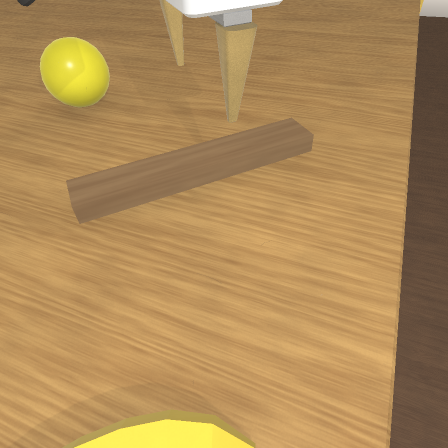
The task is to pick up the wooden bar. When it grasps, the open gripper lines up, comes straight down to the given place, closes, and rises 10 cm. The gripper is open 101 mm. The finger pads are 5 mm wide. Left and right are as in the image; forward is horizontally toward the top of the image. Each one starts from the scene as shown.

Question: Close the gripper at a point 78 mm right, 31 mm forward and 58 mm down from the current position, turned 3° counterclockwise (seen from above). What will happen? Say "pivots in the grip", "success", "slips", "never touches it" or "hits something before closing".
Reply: success

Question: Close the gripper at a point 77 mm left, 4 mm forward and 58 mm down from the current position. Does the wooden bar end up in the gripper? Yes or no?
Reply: No

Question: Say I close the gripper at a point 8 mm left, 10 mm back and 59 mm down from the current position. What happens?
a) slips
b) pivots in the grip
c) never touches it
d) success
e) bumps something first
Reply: d

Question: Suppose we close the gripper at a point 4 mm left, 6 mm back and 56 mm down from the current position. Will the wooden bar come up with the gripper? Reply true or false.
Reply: true

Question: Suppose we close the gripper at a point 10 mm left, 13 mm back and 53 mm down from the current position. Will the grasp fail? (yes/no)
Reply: no

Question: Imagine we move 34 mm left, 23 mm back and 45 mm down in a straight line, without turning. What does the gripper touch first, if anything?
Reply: Nothing

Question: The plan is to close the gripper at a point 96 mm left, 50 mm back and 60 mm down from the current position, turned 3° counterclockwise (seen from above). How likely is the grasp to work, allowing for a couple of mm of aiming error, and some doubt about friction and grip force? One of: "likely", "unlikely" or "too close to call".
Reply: likely

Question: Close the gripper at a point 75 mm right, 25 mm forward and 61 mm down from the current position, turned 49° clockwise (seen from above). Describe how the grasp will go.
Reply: It slips out as the fingers close.

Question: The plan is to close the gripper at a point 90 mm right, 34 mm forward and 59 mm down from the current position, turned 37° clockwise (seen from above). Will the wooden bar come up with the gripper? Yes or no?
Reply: No

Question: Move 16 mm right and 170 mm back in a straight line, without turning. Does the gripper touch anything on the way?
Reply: No

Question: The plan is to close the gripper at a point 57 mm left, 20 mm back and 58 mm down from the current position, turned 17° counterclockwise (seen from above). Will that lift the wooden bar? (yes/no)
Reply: yes
